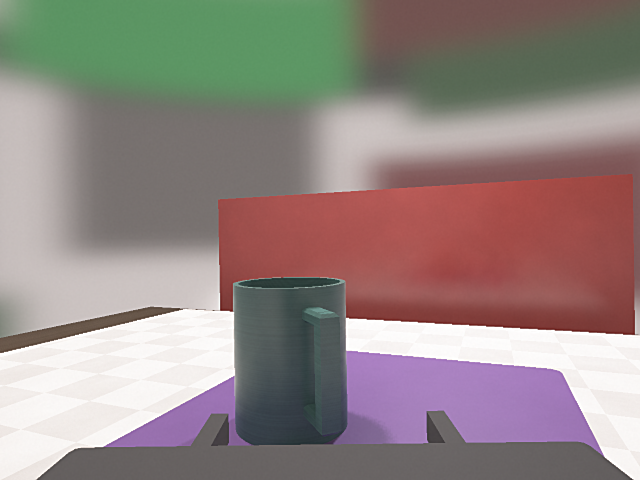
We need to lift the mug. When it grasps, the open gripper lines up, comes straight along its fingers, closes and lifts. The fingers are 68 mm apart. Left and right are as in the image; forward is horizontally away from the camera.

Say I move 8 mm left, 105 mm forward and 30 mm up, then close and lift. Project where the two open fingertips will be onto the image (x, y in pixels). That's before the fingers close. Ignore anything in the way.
(253, 297) and (368, 295)

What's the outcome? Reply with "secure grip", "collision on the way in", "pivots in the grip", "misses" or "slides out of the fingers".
misses

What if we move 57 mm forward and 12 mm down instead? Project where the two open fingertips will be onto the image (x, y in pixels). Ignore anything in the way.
(255, 398) and (396, 396)

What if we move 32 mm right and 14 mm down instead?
(322, 464) and (519, 462)

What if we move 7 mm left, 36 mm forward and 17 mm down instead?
(231, 429) and (388, 427)

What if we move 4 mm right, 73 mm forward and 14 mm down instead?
(268, 390) and (399, 388)

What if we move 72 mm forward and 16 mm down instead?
(259, 394) and (391, 392)

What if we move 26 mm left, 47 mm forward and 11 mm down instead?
(194, 406) and (343, 404)

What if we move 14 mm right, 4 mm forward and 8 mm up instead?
(269, 397) and (460, 394)
